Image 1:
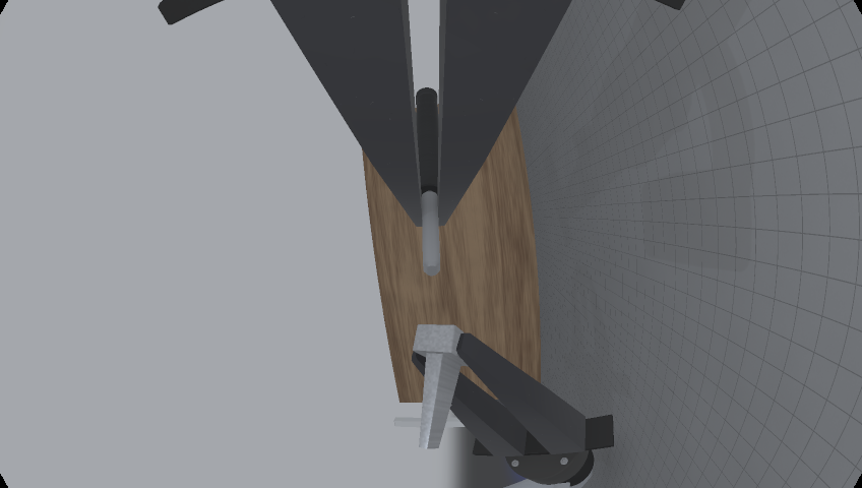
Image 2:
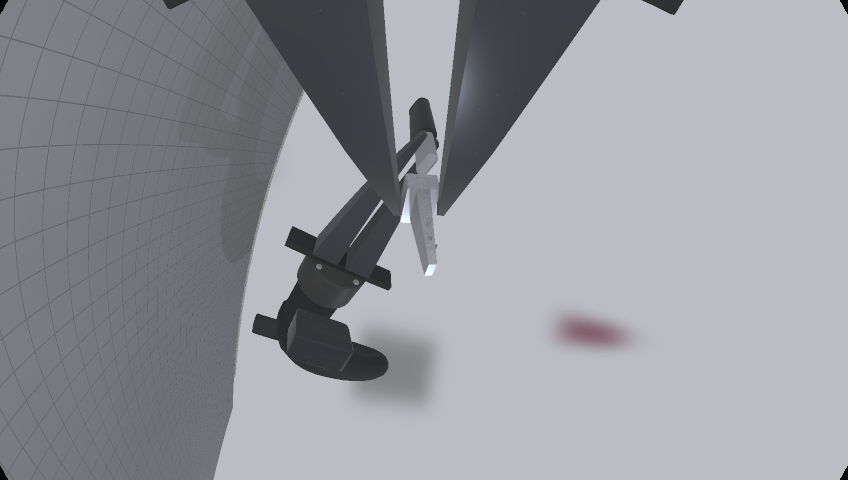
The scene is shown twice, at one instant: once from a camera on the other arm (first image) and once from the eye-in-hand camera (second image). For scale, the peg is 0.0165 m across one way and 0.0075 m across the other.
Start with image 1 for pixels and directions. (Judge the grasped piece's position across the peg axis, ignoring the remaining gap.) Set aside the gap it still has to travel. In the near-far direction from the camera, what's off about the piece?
It's too near the camera.

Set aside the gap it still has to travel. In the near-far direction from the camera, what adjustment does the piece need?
Move it farther from the camera.

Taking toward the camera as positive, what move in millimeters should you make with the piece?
-3.5 mm

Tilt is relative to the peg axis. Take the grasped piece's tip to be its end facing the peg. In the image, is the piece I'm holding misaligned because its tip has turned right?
Yes

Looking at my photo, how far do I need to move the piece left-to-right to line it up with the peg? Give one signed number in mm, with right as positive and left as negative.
-6.1 mm

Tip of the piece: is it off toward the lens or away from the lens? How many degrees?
Away from the lens, 7.3°
